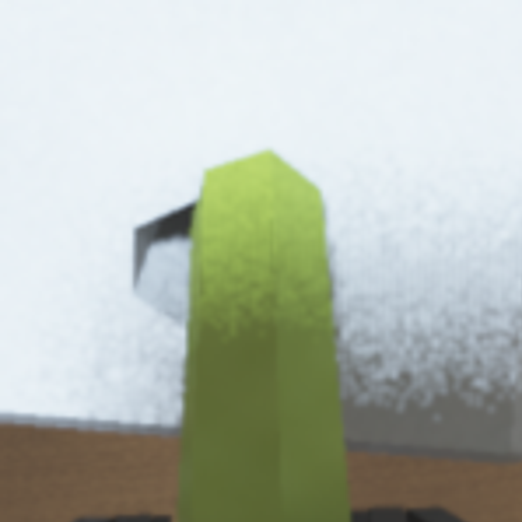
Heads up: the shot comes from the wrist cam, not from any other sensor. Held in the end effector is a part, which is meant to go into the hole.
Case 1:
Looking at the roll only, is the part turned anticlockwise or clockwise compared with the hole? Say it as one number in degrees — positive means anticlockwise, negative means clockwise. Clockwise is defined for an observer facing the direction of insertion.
-9

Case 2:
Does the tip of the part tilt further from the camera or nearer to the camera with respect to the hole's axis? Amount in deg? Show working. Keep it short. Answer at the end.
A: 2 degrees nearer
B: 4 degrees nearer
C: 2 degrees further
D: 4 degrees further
If it were straight, the part would be seen about 28° from end-on
It's seen about 24° from end-on
Its back end leans 28 - 24 = 4° nearer to the camera, so its tip points further from the camera
Answer: D

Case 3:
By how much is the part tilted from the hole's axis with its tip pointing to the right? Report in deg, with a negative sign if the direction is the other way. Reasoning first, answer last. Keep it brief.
Tip at (256, 208)
30 mm back along its center line: (261, 475)
If it were straight, that would be at (173, 503)
The difference has a component of 76.1 px to the right
At about 21.63 px/mm, that's 76.1 / 21.63 = 3.5 mm
Its back end leans asin(3.5 / 30) = 7° that way, so its tip points to the left
Answer: -7

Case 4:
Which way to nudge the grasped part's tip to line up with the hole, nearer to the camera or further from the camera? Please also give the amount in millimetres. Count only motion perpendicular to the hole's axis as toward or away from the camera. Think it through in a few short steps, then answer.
Tip at (256, 208), hole at (198, 266)
Gap along the axis ≈ 1.4 mm
Pushed straight in, it lands at (259, 197)
Its miss has a component of 83.8 px nearer to the camera
Scale that way ≈ 14.95 px/mm
Offset = 83.8 / 14.95 = 5.6 mm
Answer: Further, 5.6 mm
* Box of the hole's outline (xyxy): [132, 201, 264, 330]
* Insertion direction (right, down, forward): [0.09, -0.30, 0.95]
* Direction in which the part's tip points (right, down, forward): [-0.05, -0.25, 0.97]
